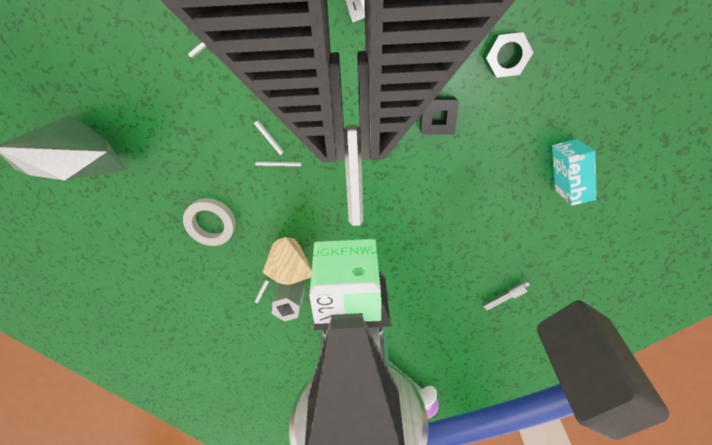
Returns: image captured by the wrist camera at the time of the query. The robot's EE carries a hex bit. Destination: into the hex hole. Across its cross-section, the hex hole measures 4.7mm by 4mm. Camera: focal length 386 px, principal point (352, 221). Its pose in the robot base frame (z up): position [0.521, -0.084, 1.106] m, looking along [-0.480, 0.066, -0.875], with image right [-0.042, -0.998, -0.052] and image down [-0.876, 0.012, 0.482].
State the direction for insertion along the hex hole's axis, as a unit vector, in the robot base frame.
[-0.99, 0.00, -0.16]
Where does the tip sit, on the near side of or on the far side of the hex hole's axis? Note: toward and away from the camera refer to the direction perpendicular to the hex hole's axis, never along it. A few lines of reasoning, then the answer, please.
Tip at (356, 221), hex hole at (358, 270)
Gap along the axis ≈ 17.1 mm
Pushed straight in, it lands at (358, 262)
Its miss has a component of 8.4 px to the far side
Scale that way ≈ 2.16 px/mm
Offset = 8.4 / 2.16 = 3.9 mm
Final answer: far side
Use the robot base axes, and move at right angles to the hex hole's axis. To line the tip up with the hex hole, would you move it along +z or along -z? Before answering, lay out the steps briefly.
Move right ≈ -0.1 mm, along [0.01, -1.00, -0.07]
Move to the far side ≈ -3.9 mm, along [0.16, 0.07, -0.98]
z: -0.1 × -0.07 + -3.9 × -0.98 = 3.8 mm
Final answer: +z
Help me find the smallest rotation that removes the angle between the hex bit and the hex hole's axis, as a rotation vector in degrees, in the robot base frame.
[0, 0, 0]
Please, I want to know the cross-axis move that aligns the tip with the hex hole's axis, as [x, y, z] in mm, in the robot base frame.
[-0.6, -0.2, 3.8]
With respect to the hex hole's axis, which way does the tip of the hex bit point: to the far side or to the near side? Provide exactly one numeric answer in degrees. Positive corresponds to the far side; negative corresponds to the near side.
0
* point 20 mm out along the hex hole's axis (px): (355, 222)
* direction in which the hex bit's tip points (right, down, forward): [0.04, 0.78, 0.62]
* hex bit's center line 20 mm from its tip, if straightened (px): (352, 164)
